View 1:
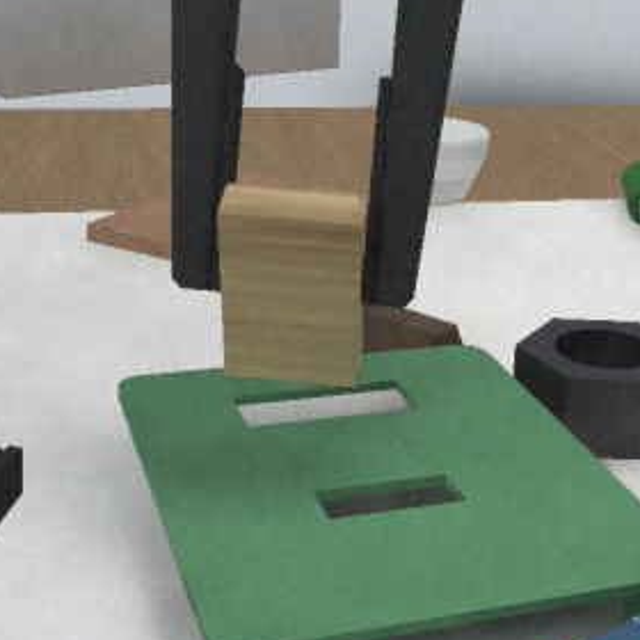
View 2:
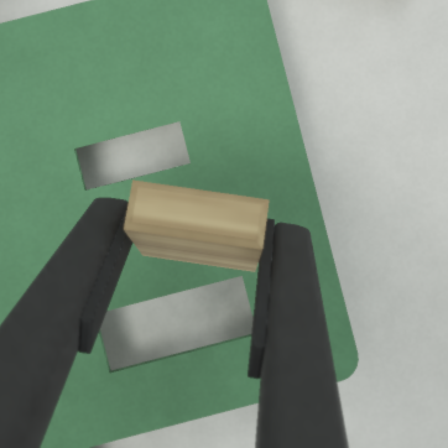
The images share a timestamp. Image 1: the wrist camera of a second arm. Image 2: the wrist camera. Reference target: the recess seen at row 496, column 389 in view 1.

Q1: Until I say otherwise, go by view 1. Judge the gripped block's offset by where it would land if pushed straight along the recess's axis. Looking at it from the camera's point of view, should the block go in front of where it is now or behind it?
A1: front
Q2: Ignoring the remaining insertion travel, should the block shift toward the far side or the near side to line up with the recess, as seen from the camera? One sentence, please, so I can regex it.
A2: It should shift toward the near side.
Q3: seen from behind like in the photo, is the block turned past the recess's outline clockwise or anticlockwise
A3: clockwise
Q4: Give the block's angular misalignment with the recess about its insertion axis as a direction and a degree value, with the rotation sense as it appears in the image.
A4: clockwise 23 deg
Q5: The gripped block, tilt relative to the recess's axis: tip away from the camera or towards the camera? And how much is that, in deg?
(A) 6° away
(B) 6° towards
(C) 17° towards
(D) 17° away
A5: D
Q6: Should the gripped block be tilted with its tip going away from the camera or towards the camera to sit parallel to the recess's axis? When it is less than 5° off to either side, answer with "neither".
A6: towards
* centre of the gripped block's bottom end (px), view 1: [294, 371]
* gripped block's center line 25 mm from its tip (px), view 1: [293, 217]
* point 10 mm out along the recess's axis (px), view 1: [392, 427]
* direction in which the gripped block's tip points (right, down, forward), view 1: [-0.06, 0.77, 0.63]
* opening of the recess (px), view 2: [132, 156]
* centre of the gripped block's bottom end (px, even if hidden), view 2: [202, 244]
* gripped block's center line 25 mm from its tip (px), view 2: [197, 217]
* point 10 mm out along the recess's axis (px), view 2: [124, 159]
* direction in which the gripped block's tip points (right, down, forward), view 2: [-0.03, 0.29, 0.96]
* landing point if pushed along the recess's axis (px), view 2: [205, 233]
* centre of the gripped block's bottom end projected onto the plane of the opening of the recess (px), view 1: [293, 449]
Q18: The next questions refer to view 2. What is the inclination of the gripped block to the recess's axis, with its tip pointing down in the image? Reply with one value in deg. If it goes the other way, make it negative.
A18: 17
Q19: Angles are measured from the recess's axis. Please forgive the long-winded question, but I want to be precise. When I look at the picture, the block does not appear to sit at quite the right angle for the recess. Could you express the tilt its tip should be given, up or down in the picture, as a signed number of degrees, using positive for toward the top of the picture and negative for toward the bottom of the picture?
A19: +17°
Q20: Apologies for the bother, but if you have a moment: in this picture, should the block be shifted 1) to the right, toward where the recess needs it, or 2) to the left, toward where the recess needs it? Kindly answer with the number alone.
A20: 2
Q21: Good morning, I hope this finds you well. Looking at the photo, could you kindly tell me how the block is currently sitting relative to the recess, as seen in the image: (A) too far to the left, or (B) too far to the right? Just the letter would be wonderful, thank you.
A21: B
